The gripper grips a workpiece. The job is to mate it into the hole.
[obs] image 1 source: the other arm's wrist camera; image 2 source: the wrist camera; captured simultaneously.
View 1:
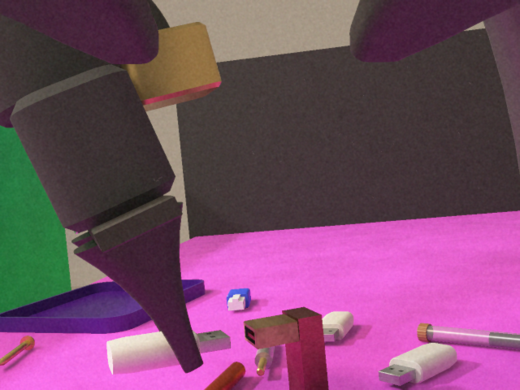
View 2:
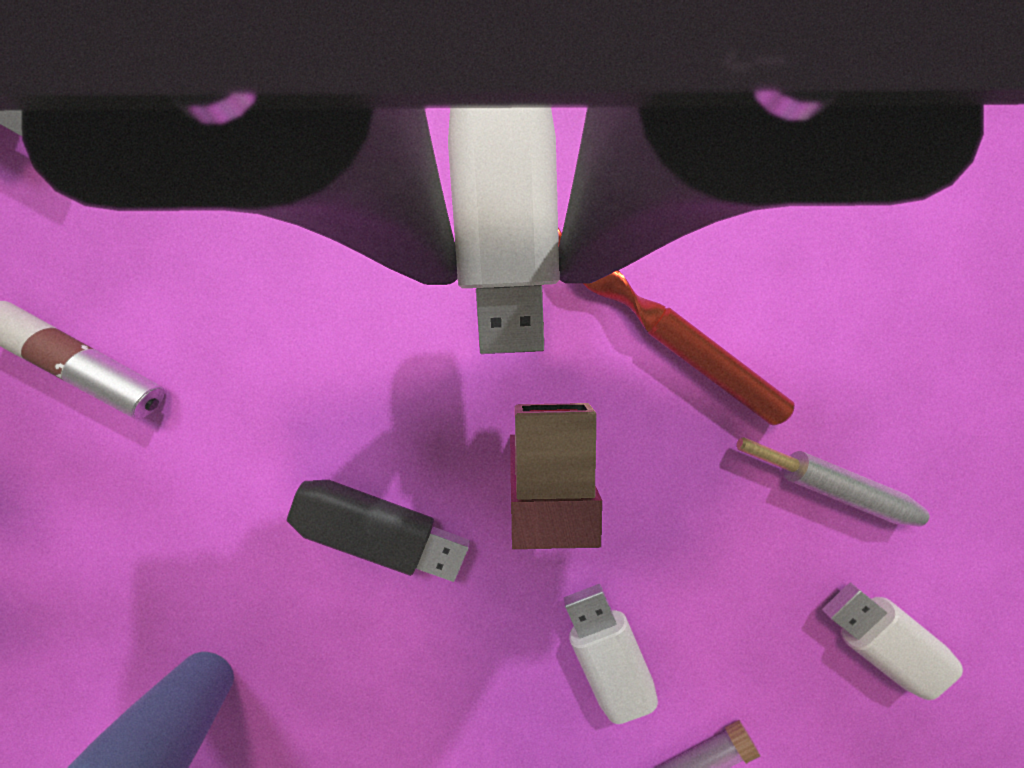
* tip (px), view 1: [225, 338]
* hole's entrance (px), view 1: [249, 334]
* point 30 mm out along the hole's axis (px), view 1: [174, 348]
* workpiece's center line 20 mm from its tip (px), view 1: [173, 347]
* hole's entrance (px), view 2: [554, 407]
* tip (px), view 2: [512, 351]
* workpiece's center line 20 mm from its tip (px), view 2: [506, 240]
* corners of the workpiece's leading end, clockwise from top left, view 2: [480, 351], [543, 348], [544, 351], [479, 354]
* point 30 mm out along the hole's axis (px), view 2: [554, 251]
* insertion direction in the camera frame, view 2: [0.02, 0.98, 0.19]
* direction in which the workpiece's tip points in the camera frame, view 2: [0.05, 0.97, 0.22]
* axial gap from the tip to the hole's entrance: 11.7 mm
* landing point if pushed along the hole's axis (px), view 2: [513, 411]
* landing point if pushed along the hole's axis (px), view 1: [255, 333]

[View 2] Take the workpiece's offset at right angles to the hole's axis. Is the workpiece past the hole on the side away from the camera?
No

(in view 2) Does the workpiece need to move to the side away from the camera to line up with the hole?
Yes

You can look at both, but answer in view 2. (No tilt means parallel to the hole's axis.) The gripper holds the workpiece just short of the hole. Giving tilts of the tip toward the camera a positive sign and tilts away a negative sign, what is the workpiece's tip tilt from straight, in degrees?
-2°

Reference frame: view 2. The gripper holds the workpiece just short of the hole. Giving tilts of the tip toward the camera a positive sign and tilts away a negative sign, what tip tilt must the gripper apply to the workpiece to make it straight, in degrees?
+2°

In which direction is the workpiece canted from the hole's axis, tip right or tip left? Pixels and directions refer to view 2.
right

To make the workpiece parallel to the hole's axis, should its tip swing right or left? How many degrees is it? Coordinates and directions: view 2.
2 deg left

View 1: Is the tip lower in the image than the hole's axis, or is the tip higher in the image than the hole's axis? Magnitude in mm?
0.1 mm higher

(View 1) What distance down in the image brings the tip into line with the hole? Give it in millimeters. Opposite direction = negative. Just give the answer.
0.1
